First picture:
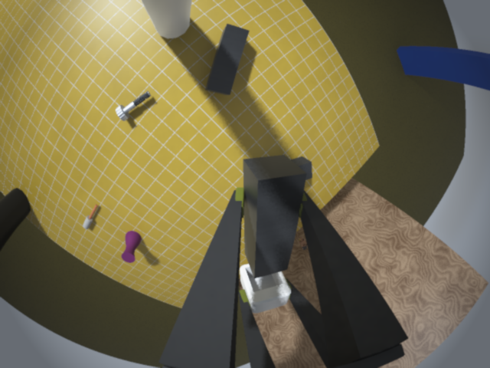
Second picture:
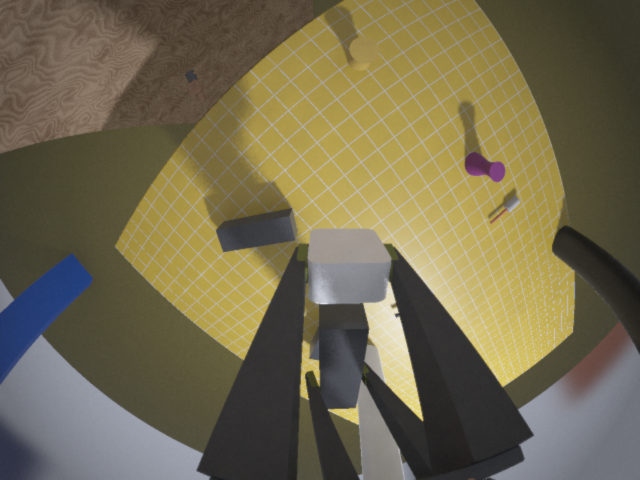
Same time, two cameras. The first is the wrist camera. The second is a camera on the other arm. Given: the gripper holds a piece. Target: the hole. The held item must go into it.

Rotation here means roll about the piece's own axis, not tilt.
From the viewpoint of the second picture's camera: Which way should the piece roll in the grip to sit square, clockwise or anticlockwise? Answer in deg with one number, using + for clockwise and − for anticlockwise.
-16.9
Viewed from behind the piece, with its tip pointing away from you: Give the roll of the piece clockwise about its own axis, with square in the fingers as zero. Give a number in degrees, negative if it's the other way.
-16.9
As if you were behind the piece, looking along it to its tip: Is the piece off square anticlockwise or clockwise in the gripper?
anticlockwise
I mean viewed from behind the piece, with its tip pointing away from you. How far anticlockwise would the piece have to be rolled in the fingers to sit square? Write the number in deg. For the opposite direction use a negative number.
-16.9
